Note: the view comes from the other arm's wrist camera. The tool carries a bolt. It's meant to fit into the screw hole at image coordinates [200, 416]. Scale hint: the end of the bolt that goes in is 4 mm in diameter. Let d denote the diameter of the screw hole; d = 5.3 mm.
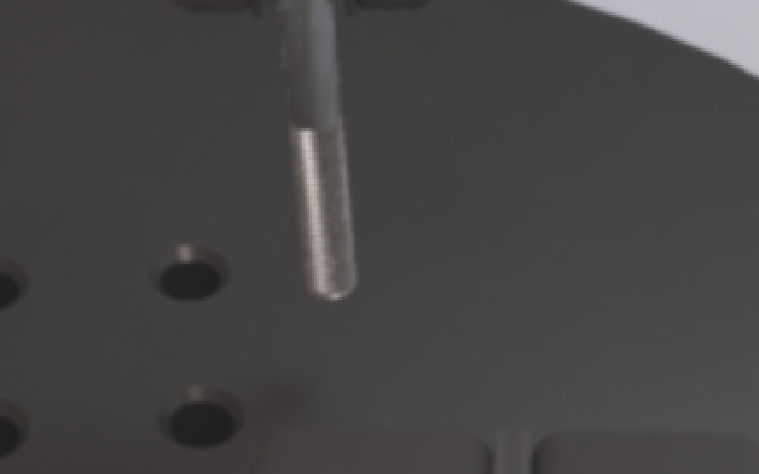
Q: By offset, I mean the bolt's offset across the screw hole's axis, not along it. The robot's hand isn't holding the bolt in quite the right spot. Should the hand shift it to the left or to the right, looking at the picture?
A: It should shift it to the left.

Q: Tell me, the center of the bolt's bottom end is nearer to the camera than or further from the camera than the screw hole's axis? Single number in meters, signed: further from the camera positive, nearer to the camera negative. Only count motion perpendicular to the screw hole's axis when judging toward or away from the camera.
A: 0.006

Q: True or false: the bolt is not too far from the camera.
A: False

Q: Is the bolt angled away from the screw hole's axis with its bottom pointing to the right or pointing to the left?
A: Right

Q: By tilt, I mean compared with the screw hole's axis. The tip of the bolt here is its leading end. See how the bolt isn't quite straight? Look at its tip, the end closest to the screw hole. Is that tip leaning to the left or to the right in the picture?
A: Right

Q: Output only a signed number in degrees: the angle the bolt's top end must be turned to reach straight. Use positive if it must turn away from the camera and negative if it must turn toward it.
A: -3

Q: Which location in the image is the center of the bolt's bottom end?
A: [331, 284]

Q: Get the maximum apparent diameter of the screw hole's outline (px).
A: 65

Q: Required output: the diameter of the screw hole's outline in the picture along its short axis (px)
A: 47

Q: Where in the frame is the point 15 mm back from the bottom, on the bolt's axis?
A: [317, 134]

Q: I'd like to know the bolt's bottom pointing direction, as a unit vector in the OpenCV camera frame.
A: [0.04, 0.75, 0.66]

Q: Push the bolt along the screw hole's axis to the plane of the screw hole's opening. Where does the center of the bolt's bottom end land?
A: [329, 363]
